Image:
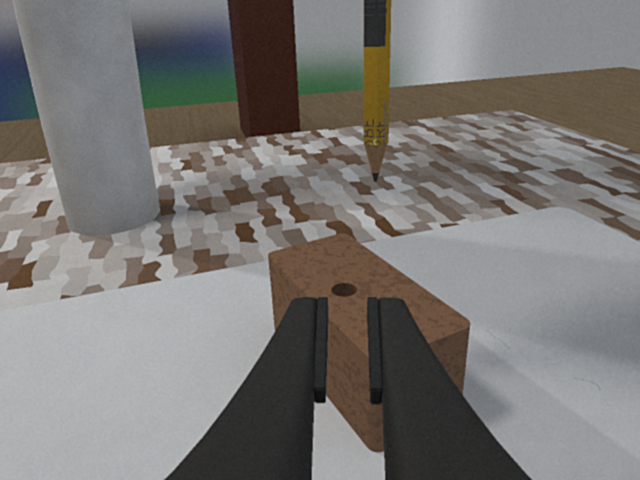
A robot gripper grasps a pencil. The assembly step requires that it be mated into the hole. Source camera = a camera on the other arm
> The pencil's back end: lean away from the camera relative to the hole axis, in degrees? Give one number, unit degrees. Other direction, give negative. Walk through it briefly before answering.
If it were straight, the pencil would be seen about 70° from end-on
It's seen about 74° from end-on
Its back end leans 74 - 70 = 4° away from the camera, so its lower end points toward the camera
Answer: 4
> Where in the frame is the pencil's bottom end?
(375, 181)
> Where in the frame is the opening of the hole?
(344, 289)
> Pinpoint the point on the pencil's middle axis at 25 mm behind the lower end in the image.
(376, 108)
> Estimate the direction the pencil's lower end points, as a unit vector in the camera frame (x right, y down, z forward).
[0.03, 0.92, 0.38]
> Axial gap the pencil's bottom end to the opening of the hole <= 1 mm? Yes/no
no
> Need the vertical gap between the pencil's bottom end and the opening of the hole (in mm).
43.3
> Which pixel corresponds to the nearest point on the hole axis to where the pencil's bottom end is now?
(342, 182)
